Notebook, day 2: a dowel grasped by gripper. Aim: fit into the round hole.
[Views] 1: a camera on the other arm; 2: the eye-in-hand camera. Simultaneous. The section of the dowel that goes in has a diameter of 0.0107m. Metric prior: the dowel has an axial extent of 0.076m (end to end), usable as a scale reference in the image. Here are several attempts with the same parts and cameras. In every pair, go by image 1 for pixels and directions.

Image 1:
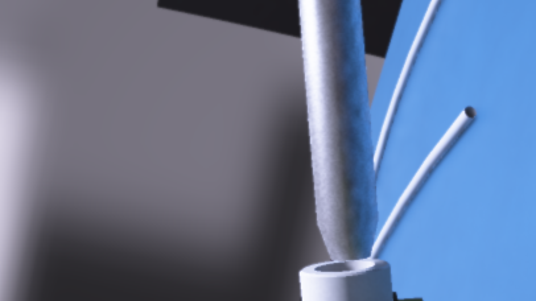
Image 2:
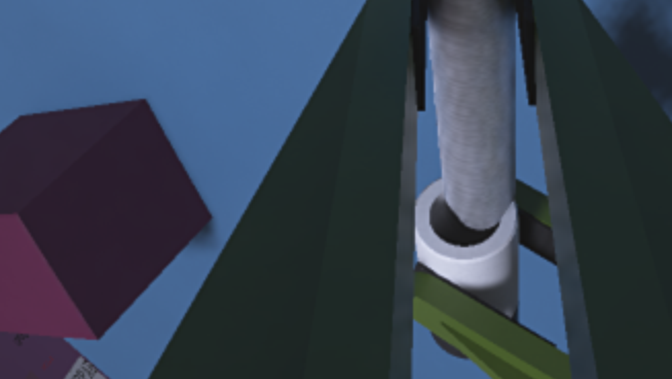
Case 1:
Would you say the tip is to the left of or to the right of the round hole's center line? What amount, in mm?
Right, 1.2 mm

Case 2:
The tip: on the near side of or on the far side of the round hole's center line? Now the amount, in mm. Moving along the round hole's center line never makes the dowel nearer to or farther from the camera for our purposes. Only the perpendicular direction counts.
Near side, 2.1 mm

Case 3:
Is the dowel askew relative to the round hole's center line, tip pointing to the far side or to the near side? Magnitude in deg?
0°

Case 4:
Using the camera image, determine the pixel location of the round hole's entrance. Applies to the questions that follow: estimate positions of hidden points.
(344, 266)

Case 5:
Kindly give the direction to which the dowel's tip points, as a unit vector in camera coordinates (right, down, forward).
[0.08, 0.99, 0.10]

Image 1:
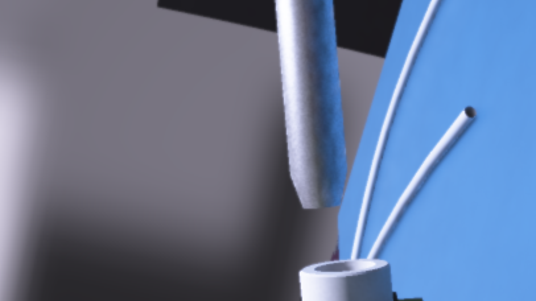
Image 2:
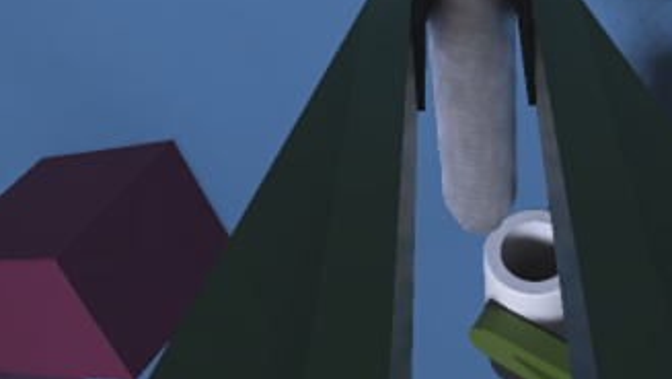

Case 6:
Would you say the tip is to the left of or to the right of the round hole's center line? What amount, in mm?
Left, 3.2 mm

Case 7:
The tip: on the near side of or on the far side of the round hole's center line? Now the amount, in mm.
Far side, 7.6 mm

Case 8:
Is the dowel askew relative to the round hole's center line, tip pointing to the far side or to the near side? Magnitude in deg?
0°

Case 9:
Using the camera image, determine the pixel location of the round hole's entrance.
(344, 266)

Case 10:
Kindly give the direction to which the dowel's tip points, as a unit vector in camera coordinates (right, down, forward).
[0.09, 0.99, 0.10]
